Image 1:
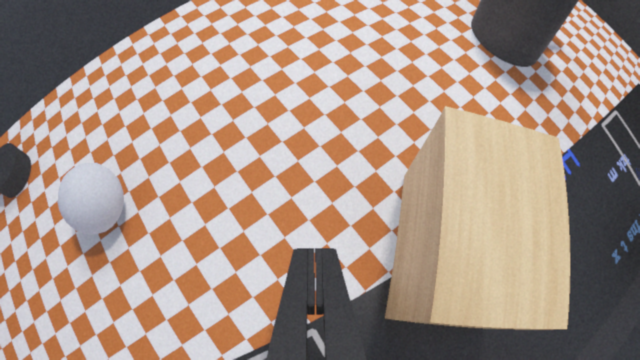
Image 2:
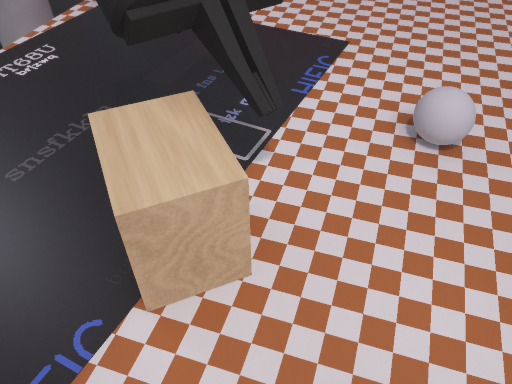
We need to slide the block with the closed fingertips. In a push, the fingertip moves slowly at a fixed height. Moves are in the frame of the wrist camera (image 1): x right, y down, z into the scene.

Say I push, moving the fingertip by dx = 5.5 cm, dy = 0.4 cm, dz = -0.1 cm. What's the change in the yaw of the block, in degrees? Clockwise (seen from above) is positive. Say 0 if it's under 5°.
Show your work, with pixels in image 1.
The push goes from (314, 252) to (469, 258).
In image 1, it goes mostly right.
The center of mass is at (472, 237). Projected to the push's height, it's at (494, 225).
The push's line passes below the center of mass.
Pushing right, below the center of mass, turns it counterclockwise.
Answer: -27

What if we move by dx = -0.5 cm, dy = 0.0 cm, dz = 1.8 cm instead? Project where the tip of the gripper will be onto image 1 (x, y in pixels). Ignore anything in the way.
(302, 242)

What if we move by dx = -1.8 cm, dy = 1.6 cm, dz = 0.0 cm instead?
(263, 296)
